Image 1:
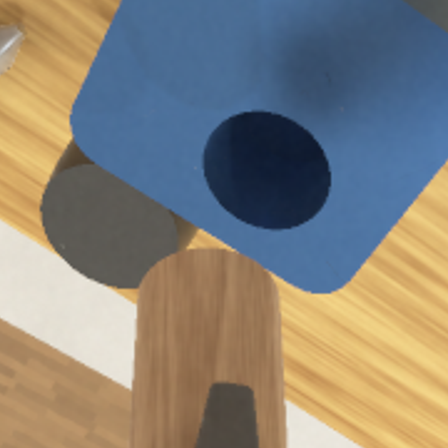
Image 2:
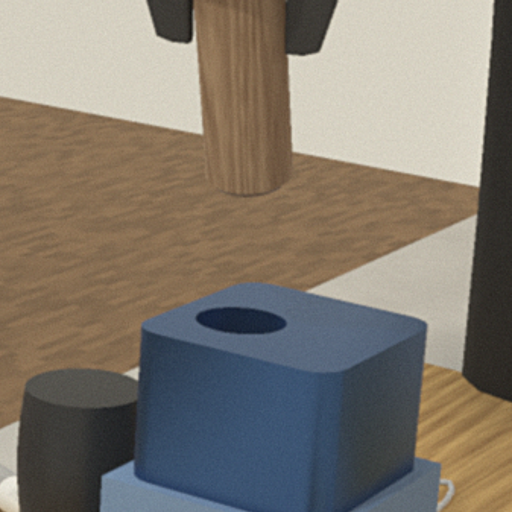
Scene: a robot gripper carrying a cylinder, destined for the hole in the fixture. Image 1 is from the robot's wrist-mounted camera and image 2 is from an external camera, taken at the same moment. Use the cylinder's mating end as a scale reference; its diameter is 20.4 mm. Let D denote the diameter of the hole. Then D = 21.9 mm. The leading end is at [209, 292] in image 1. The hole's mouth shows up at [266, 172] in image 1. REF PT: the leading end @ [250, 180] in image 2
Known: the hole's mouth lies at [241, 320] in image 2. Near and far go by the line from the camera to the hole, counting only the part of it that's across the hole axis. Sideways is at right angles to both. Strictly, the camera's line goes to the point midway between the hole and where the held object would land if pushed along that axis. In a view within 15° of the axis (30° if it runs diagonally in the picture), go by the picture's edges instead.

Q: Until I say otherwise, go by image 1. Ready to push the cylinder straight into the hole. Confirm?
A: No. Tilt the cylinder's back end 16° left, pivoting on its leading end. Then guide it straight in.
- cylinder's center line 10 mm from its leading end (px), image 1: [209, 341]
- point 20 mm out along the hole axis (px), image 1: [236, 238]
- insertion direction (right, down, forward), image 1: [0.20, -0.70, 0.69]
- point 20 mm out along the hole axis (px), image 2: [246, 239]
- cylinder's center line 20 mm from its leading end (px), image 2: [245, 102]
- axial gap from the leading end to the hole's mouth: 34.1 mm
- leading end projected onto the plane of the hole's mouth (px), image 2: [240, 319]
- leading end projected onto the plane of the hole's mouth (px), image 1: [264, 173]
